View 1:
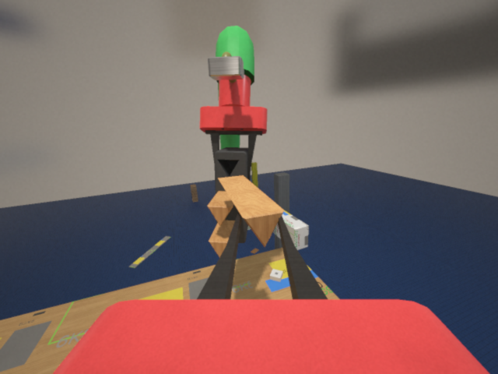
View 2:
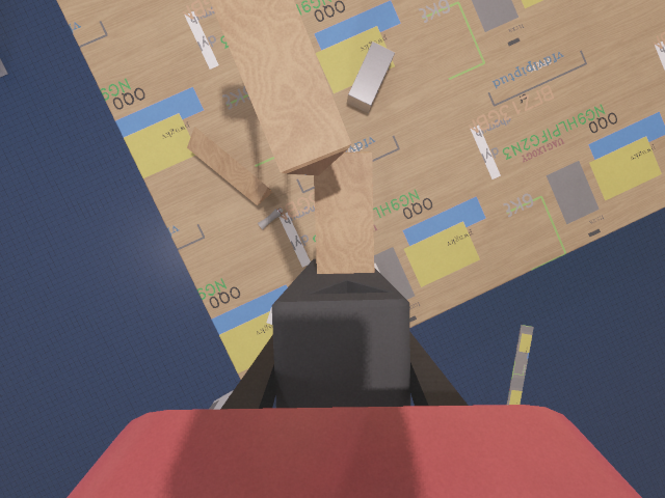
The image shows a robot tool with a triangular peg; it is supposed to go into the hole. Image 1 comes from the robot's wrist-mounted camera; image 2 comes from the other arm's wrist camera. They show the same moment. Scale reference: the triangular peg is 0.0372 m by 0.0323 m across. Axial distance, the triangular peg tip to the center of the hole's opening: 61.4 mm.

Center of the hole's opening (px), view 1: (228, 166)
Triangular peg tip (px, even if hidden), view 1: (230, 183)
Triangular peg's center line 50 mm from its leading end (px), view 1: (239, 194)
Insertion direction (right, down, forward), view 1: [0.07, -0.26, 0.96]
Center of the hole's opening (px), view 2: (348, 287)
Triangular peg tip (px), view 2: (317, 166)
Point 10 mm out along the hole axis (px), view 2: (347, 267)
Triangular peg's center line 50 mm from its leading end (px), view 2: (281, 76)
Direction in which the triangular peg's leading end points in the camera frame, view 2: [0.38, 0.93, 0.03]
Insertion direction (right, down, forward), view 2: [0.03, 1.00, 0.06]
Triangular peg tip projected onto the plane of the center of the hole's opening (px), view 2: (321, 282)
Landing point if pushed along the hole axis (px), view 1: (236, 175)

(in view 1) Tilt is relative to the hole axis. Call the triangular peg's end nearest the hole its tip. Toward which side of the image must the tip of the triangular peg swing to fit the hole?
Right

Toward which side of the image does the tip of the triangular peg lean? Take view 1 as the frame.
Left

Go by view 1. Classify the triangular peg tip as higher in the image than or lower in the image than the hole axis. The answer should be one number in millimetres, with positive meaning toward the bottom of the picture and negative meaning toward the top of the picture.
15.8

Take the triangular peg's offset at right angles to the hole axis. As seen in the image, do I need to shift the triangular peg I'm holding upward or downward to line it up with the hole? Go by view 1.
upward

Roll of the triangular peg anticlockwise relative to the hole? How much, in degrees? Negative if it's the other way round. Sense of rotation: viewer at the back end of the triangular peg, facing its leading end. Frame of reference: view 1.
3
